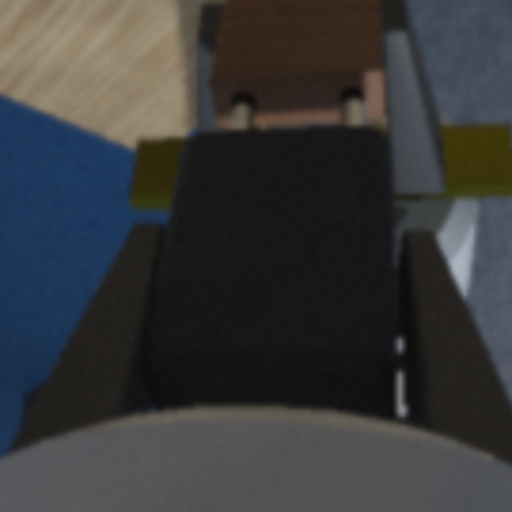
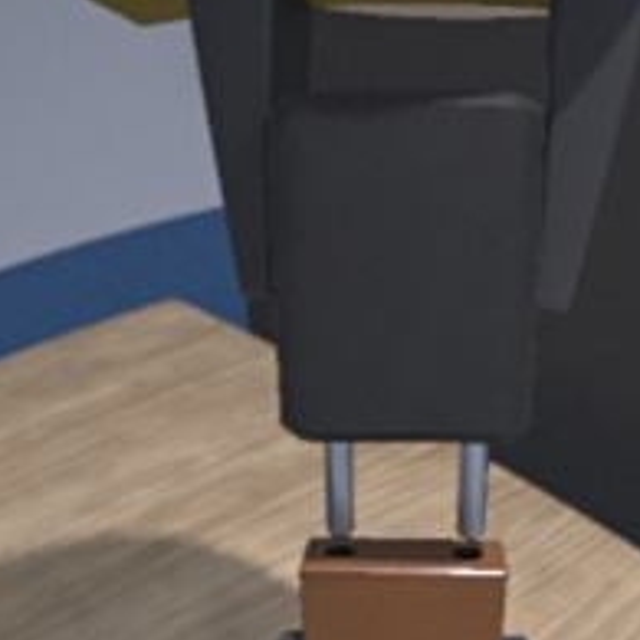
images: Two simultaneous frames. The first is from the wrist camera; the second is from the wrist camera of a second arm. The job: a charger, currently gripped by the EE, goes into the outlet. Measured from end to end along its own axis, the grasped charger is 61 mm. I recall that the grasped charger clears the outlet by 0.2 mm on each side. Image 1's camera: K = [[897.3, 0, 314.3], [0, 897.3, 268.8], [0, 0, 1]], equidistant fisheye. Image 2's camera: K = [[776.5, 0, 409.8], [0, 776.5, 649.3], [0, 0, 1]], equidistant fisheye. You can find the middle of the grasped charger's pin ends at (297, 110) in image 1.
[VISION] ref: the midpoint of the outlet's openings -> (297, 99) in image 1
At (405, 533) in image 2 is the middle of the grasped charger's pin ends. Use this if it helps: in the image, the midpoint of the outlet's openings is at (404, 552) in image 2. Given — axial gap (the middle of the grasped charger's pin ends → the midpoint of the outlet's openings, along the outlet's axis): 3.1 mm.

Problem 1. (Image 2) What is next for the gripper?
It's lined up and straight, so push it straight in.
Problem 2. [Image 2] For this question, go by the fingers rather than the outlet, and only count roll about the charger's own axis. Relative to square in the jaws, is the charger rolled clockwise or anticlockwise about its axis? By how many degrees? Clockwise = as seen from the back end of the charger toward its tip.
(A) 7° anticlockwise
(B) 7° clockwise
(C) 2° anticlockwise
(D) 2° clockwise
A
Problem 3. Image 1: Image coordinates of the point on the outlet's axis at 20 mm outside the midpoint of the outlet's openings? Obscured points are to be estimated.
(292, 179)
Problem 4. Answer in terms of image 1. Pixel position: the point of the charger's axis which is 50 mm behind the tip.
(279, 351)
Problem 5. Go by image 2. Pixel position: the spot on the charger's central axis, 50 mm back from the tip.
(407, 182)
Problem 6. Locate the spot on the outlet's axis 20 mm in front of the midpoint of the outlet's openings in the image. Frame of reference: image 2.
(405, 423)
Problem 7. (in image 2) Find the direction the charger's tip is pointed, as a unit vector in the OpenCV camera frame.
[-0.01, 0.84, 0.54]
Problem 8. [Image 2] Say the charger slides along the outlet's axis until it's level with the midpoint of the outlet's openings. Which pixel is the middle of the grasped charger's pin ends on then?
(405, 552)
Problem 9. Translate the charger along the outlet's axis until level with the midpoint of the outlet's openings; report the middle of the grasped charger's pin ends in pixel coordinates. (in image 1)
(298, 98)
